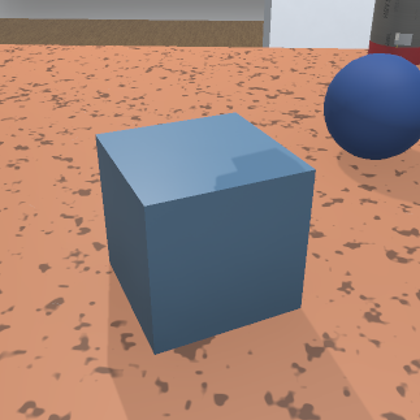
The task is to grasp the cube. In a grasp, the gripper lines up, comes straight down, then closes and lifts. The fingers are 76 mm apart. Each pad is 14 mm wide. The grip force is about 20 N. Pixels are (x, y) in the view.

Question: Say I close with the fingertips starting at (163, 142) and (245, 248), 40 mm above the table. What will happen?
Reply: It's held firmly, and lifts cleanly.
